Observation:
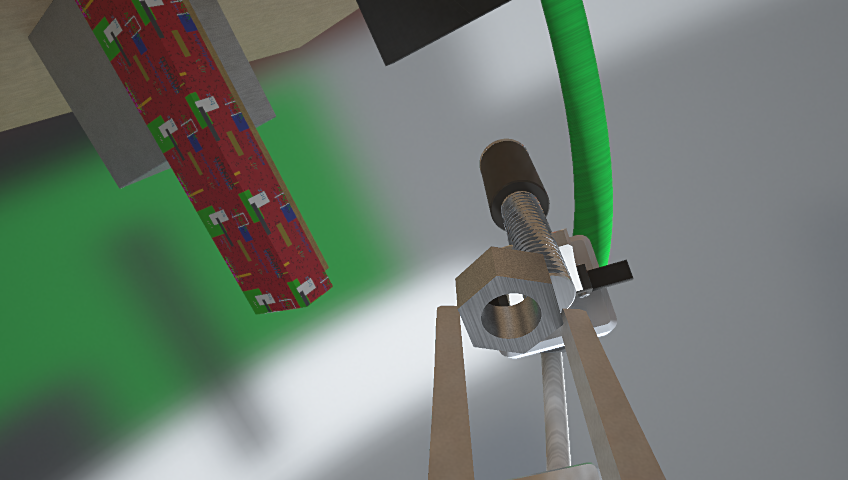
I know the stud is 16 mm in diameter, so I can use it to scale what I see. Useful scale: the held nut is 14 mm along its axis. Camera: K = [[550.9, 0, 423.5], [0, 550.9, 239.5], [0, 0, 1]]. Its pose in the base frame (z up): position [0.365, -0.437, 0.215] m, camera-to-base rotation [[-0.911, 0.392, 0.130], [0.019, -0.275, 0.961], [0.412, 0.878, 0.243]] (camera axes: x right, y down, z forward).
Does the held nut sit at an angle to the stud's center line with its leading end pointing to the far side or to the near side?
near side
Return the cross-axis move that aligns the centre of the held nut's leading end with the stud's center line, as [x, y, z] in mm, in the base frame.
[-10.6, 1.5, 11.2]
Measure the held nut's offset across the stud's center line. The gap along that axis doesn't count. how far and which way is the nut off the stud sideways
12 mm left
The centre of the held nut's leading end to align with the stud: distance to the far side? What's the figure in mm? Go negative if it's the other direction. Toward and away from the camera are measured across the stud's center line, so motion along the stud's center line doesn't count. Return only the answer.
10
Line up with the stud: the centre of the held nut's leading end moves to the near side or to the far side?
far side
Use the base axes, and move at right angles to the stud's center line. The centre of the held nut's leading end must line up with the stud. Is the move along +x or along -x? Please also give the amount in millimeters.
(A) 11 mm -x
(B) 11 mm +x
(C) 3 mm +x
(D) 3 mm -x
A
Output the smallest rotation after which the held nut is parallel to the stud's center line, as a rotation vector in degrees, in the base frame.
[5, 0, -2]
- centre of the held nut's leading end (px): (504, 285)
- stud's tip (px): (550, 296)
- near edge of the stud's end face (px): (545, 276)
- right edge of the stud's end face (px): (574, 289)
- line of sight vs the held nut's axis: 39.3 deg
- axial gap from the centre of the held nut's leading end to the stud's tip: 3 mm
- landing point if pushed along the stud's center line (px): (503, 279)
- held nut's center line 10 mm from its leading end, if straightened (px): (509, 305)
